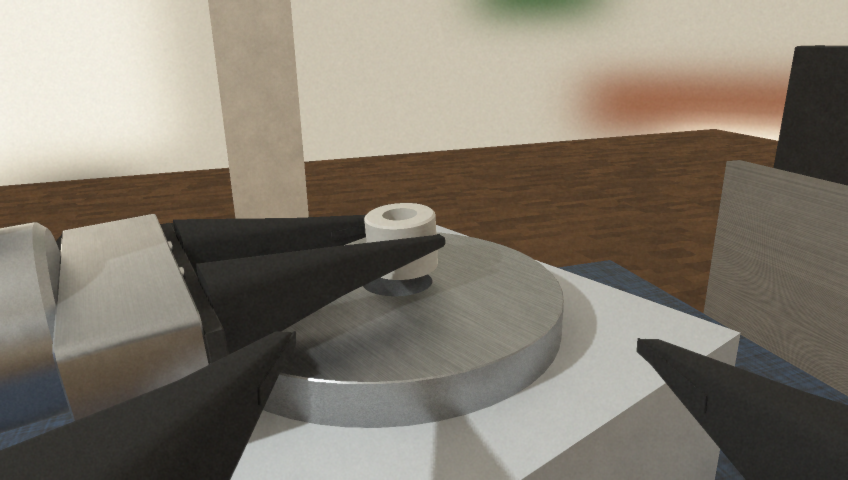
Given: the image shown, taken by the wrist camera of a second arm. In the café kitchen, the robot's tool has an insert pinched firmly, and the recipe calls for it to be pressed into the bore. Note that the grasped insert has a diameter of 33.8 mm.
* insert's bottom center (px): (403, 264)
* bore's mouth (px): (397, 281)
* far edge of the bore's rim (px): (397, 268)
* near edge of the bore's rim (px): (397, 296)
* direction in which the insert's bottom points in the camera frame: [0.06, 0.92, 0.38]
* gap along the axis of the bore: 8.2 mm
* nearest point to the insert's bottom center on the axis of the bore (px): (396, 266)
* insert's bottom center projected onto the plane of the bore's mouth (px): (404, 279)
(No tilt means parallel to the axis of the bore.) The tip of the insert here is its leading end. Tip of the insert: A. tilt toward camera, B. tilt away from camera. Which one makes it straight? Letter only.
A
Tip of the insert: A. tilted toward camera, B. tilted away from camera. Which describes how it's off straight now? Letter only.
B
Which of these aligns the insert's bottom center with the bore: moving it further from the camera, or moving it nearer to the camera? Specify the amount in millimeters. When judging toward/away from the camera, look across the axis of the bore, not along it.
1.8 mm nearer
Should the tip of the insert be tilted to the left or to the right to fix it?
The tip should be tilted to the left.
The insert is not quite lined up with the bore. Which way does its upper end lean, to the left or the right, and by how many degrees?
To the left, 2°
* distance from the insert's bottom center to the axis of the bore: 3.8 mm
